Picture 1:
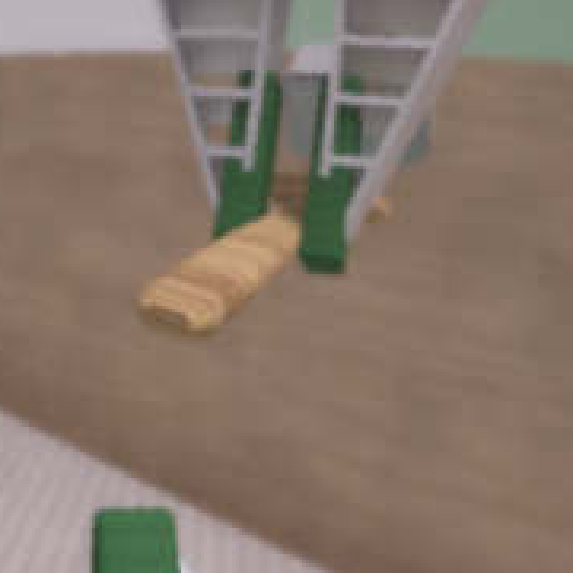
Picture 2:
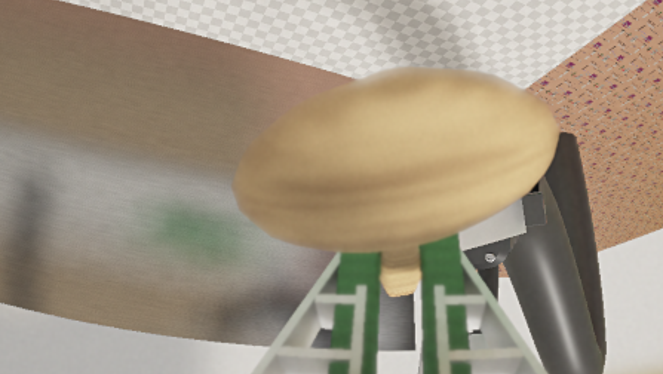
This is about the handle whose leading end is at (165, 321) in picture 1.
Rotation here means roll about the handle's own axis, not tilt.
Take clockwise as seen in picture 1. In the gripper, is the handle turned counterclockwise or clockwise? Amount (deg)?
Clockwise, 11°
